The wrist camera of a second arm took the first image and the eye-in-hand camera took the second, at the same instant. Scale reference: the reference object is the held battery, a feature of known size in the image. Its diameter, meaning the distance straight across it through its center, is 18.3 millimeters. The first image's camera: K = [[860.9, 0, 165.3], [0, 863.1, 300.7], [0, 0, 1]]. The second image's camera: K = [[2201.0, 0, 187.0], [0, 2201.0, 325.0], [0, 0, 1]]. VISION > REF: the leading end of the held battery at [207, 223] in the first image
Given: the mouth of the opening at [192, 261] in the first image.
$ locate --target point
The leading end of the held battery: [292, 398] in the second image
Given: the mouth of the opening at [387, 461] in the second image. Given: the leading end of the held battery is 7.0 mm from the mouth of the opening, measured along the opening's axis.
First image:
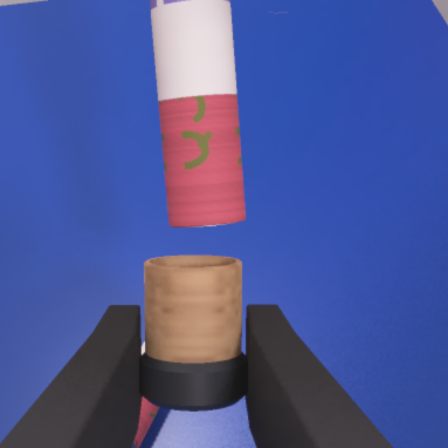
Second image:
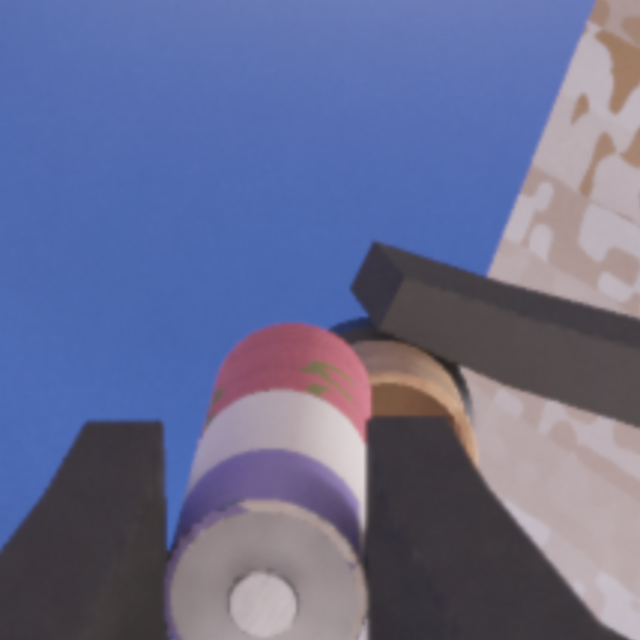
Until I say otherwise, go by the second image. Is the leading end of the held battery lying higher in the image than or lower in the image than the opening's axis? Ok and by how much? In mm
Higher, 9 mm
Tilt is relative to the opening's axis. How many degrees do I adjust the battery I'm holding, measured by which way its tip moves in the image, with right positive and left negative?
-3°
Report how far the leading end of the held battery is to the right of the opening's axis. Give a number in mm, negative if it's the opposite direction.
-12
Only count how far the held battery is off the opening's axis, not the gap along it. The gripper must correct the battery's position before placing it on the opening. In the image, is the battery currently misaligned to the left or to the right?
To the left
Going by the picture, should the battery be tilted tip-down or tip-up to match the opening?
tip-down
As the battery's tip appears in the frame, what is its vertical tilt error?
Tip tilted up
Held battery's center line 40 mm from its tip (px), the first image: [193, 49]
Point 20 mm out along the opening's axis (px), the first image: [192, 170]
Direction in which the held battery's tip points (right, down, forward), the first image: [0.09, 0.98, 0.16]
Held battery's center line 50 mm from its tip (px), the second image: [271, 542]
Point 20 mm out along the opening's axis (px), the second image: [397, 505]
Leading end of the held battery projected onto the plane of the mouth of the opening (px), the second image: [291, 385]
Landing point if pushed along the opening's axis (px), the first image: [207, 252]
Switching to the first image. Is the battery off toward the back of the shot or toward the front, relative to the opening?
Toward the back
